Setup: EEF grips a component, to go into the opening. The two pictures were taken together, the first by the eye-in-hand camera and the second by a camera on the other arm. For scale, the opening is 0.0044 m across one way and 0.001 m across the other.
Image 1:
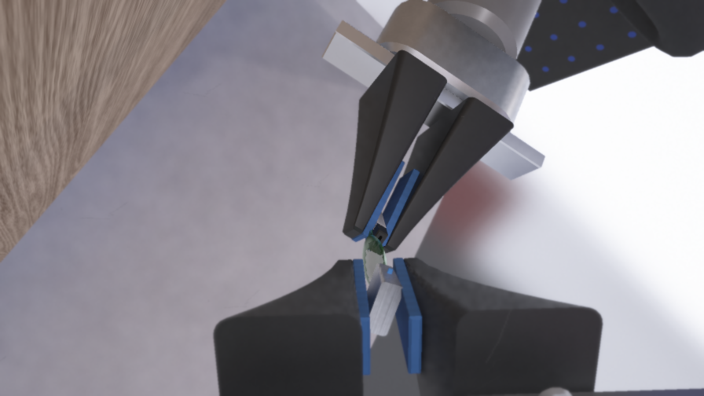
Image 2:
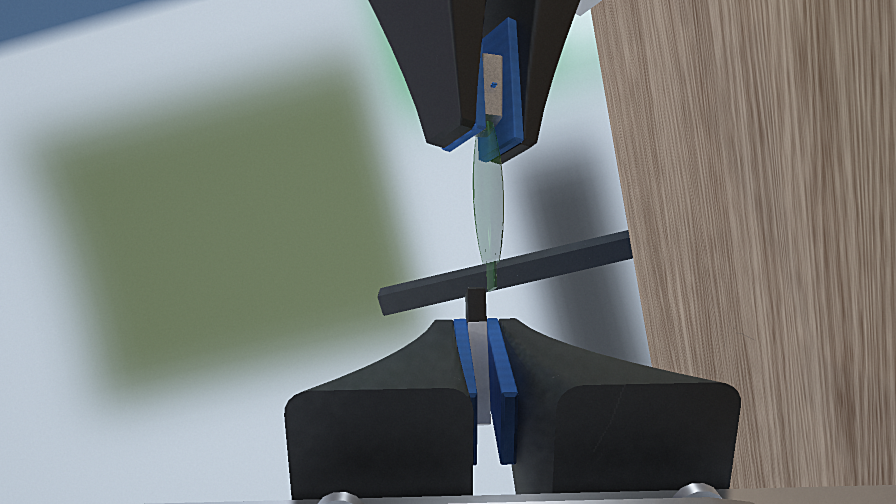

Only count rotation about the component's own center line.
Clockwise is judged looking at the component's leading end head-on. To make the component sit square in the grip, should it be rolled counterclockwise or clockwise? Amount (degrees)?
clockwise, 19.3 degrees
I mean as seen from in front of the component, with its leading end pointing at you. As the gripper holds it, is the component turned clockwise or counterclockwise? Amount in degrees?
counterclockwise, 19.3 degrees
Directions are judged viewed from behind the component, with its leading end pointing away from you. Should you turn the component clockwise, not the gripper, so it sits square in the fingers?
no
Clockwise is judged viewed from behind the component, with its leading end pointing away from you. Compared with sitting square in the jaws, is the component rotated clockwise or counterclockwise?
clockwise
